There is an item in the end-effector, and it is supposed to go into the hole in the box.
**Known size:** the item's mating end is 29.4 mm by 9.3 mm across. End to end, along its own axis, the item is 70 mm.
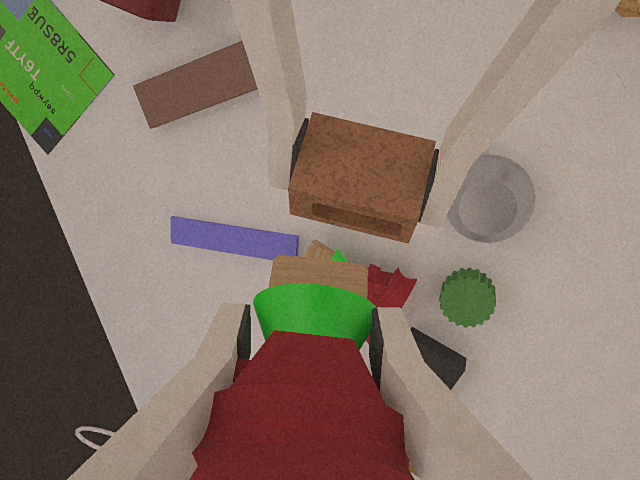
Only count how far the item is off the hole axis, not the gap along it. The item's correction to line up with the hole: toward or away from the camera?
Away

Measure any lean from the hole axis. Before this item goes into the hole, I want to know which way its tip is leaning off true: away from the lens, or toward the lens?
Away from the lens

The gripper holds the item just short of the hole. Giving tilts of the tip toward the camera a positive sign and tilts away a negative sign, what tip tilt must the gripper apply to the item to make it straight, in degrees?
+25°

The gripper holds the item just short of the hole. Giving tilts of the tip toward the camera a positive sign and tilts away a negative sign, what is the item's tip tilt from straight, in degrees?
-25°

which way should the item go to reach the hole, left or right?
right

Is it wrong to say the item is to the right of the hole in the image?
Yes

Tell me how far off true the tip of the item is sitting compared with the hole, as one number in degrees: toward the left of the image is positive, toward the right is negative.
7°

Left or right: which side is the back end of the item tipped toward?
Right

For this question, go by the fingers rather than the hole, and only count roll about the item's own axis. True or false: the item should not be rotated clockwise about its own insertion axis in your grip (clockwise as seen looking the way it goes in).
True

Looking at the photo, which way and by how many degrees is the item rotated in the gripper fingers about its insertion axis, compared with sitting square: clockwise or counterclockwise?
clockwise, 4°
